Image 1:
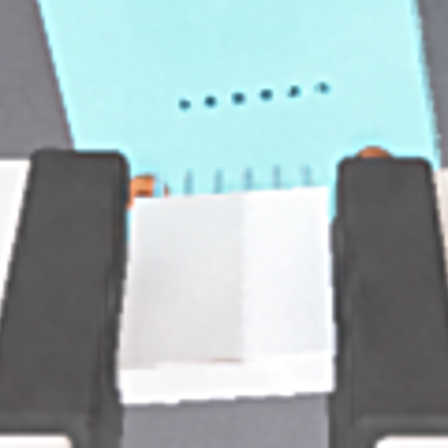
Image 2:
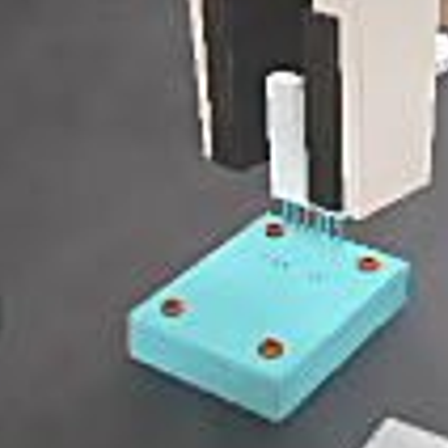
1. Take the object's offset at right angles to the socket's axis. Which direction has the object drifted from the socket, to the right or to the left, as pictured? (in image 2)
It has drifted to the right.

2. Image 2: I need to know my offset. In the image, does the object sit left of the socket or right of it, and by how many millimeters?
Right of it, 3.7 mm

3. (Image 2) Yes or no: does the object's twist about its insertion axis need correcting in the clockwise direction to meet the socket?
No

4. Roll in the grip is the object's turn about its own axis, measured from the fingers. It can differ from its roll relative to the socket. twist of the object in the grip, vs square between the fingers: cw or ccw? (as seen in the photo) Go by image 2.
ccw

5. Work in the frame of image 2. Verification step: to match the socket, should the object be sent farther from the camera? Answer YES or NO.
NO
